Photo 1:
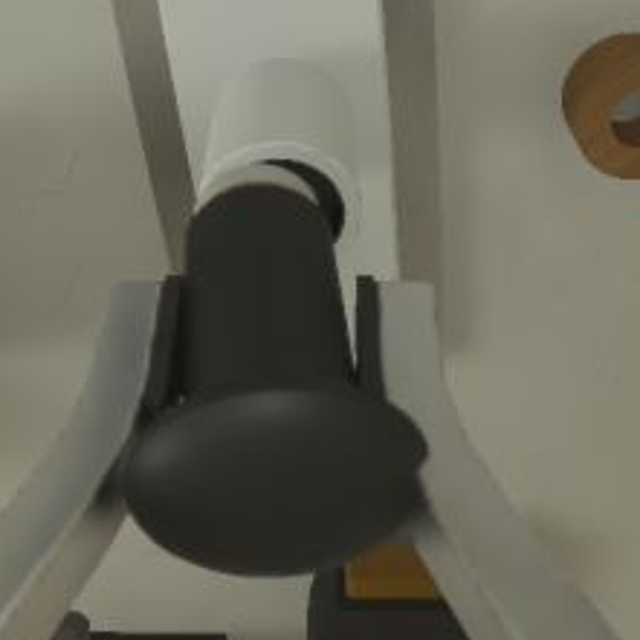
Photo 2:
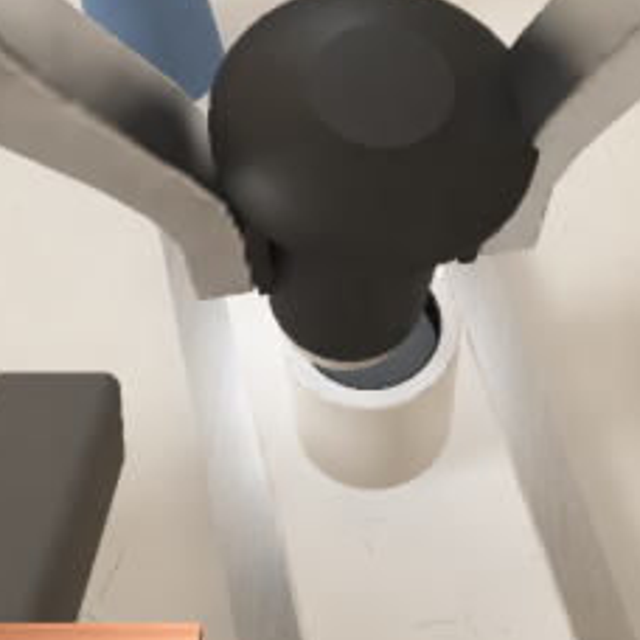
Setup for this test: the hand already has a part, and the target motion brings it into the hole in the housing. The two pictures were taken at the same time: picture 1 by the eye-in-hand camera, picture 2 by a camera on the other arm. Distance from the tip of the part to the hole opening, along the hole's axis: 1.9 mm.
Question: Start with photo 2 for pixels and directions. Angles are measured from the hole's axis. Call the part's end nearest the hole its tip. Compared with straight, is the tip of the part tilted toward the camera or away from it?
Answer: The tip is tilted 4° away from the camera.

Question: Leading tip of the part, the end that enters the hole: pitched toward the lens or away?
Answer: Away

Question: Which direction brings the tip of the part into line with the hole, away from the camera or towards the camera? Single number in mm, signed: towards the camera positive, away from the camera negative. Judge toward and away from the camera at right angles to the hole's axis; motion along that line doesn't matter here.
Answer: 1.5

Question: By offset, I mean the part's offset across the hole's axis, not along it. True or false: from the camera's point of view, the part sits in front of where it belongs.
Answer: False

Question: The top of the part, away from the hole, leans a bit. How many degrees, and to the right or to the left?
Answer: 6° to the right

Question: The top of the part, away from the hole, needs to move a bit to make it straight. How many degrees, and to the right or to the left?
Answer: 6° to the left
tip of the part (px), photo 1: (256, 212)
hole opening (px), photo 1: (279, 215)
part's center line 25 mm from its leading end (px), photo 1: (265, 330)
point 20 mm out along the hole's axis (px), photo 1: (276, 296)
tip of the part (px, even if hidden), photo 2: (342, 308)
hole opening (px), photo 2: (369, 322)
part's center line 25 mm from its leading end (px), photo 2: (356, 226)
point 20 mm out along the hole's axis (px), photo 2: (367, 250)
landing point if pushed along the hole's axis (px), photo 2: (343, 314)
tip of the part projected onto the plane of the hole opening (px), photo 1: (256, 205)

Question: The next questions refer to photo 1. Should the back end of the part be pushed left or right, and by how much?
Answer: Left, 5°

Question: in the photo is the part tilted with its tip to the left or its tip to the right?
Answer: left
